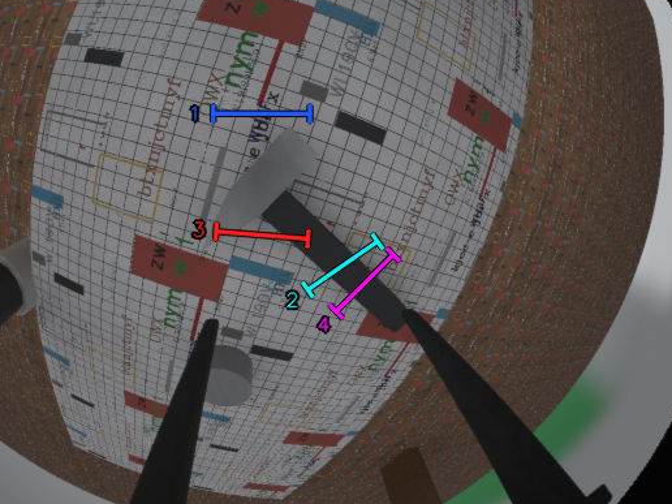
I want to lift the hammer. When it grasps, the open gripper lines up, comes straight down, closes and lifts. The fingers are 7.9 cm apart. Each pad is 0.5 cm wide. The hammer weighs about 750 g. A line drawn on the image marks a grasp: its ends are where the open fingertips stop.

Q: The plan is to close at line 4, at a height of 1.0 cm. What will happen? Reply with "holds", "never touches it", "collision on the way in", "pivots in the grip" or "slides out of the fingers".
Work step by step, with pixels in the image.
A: Open fingertips: [336, 311] and [393, 254]
Way in: clear.
The fingers overlap it by 1.3 cm from their tips.
Width at the pads: 2.7 cm
Once gripped, the pads press on it head-on.
Weight: about 750 g
Center of mass: [270, 192], 12.8 cm horizontally from the middle of where it's gripped
That's more twist than the pads can resist.
Answer: pivots in the grip
